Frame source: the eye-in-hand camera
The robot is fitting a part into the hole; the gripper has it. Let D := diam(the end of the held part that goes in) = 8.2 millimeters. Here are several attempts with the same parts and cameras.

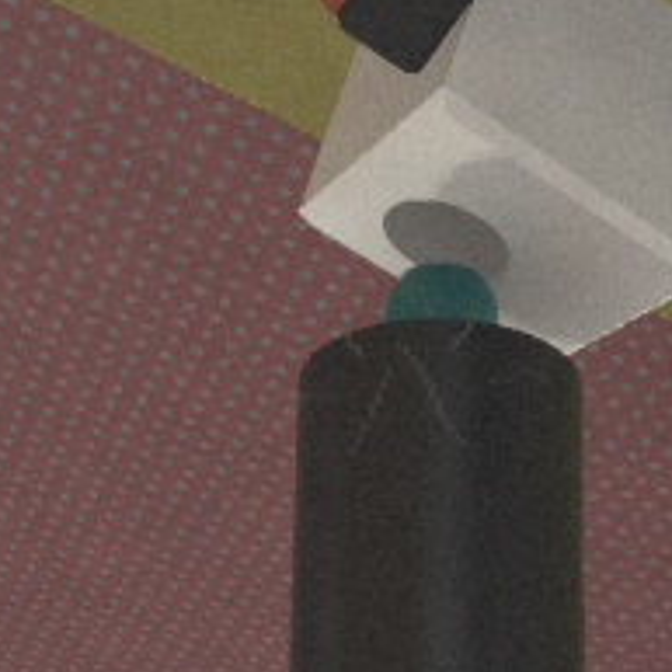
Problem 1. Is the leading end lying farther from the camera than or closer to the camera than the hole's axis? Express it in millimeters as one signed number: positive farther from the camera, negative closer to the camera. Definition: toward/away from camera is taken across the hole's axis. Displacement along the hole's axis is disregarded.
4
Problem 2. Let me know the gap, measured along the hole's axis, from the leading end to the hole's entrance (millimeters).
1 mm

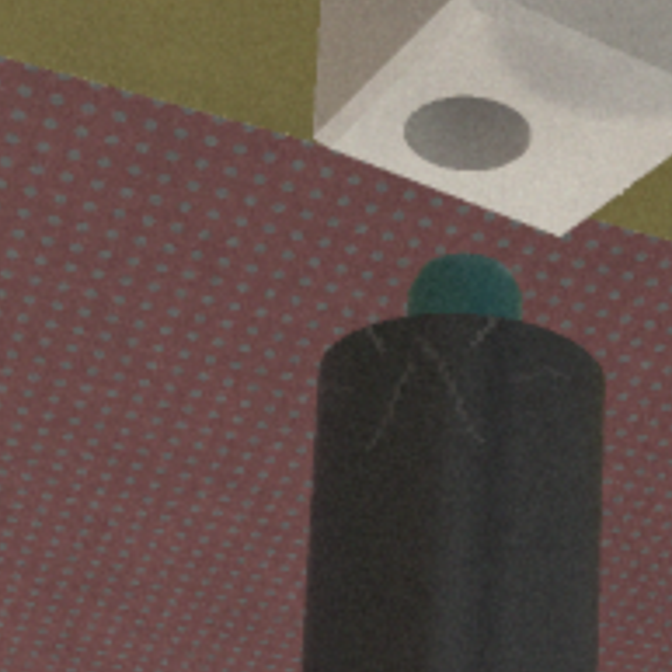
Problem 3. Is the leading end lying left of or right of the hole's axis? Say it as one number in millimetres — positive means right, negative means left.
0
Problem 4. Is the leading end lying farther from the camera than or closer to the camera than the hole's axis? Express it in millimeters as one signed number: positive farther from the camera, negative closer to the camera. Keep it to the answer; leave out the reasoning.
0
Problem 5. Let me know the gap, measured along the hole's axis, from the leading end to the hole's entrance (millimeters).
11 mm

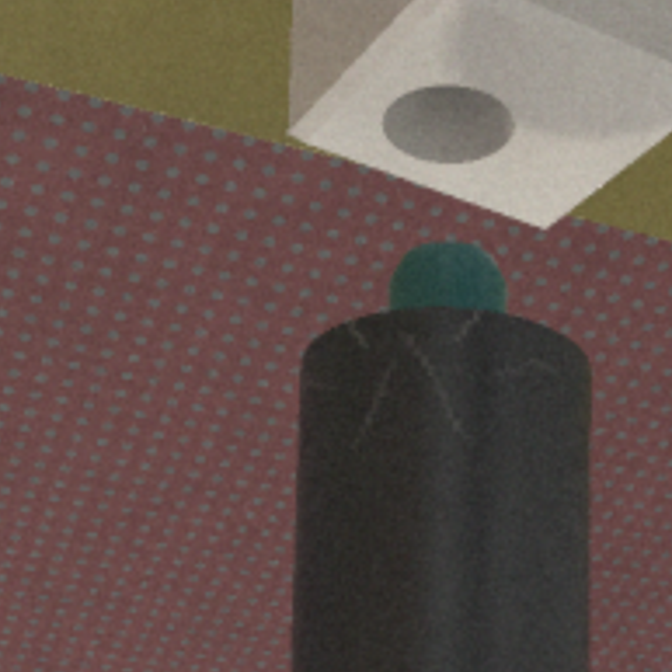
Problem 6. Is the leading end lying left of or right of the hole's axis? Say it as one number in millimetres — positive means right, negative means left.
0
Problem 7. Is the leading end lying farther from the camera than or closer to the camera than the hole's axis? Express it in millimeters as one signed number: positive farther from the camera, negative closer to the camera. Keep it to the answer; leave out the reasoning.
2
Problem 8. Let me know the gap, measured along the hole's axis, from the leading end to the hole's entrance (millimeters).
9 mm

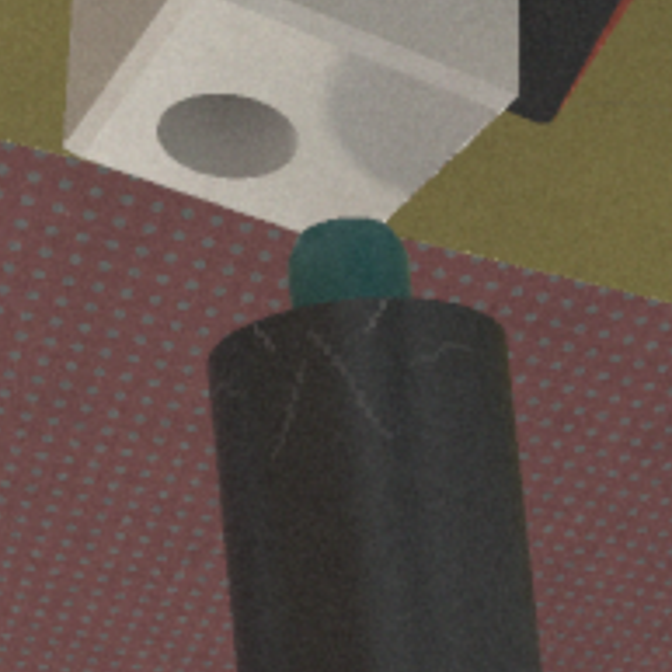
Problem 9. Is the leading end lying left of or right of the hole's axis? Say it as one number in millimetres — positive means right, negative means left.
8
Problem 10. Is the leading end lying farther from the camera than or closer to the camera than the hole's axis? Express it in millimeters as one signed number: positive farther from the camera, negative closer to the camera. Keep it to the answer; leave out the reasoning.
3
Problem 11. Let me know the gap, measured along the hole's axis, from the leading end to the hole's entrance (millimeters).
5 mm

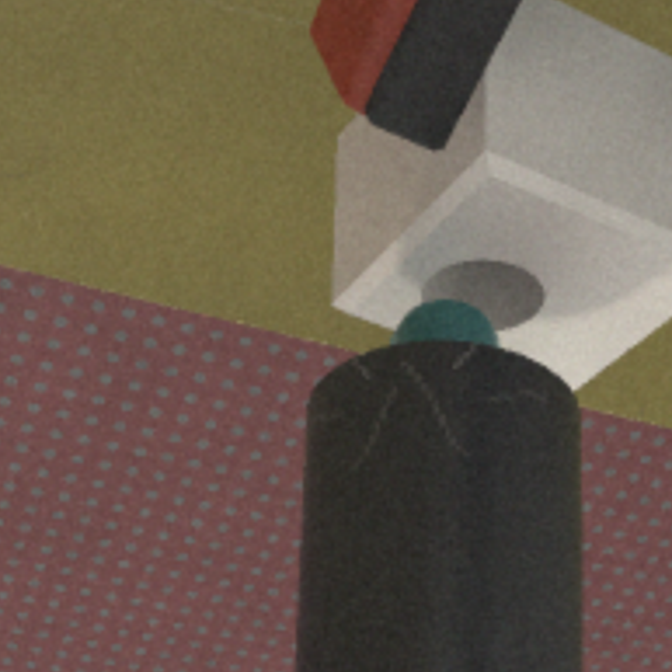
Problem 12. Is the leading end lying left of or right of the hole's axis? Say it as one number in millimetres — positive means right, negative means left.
-3
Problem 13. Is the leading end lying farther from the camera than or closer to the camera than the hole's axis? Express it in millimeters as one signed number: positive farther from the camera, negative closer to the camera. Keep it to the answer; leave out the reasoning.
0
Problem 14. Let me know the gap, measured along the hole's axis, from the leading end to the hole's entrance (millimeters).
2 mm

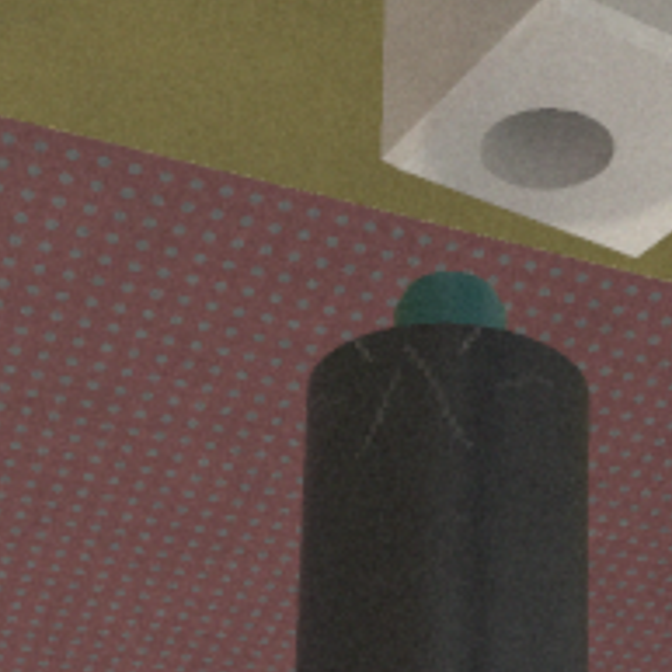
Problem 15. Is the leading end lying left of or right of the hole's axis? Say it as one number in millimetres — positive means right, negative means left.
-7
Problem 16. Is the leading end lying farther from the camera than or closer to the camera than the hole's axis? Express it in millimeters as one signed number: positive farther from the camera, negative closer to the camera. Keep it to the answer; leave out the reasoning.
8
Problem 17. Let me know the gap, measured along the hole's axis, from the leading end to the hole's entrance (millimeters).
6 mm
